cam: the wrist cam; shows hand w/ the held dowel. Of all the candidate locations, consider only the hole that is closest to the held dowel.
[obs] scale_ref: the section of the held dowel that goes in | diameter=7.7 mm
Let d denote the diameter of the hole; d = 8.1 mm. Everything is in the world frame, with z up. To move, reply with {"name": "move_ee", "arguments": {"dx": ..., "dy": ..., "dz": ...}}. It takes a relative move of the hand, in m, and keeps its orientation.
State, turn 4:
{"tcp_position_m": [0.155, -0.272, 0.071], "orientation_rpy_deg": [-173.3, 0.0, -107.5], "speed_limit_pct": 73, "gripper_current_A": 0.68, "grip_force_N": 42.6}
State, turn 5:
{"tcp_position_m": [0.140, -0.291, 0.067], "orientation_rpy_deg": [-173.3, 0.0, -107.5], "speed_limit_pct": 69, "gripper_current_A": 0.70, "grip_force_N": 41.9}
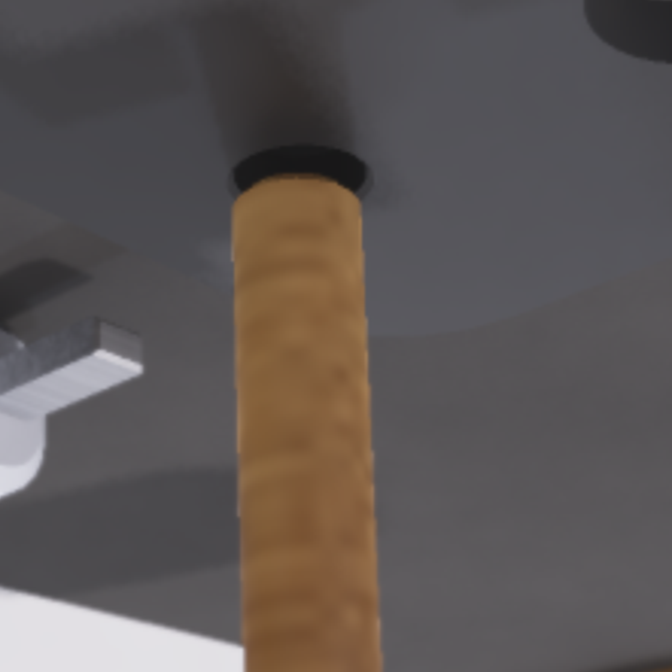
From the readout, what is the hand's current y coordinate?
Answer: -0.291
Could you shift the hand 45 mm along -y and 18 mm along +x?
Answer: {"name": "move_ee", "arguments": {"dx": 0.018, "dy": -0.045, "dz": 0.000}}
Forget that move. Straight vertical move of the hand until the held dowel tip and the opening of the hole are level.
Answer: {"name": "move_ee", "arguments": {"dx": 0.000, "dy": 0.000, "dz": -0.001}}
